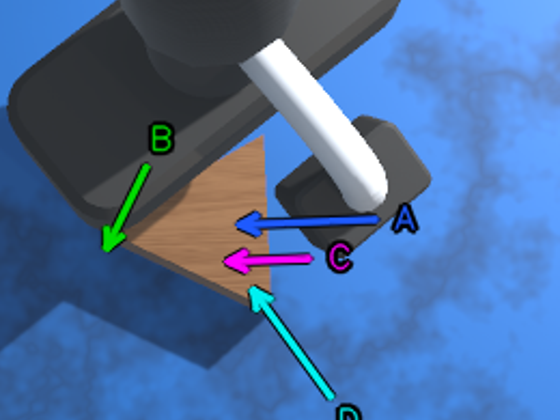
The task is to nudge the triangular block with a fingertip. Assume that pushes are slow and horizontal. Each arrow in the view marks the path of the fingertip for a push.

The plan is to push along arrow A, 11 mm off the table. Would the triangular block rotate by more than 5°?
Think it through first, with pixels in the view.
The push goes from [375, 219] to [239, 224].
In the view, it goes mostly left.
The center of mass is at [211, 228].
The push's line passes through the center of mass.
Pushing left, through the center of mass, slides it with almost no turn.
Answer: No
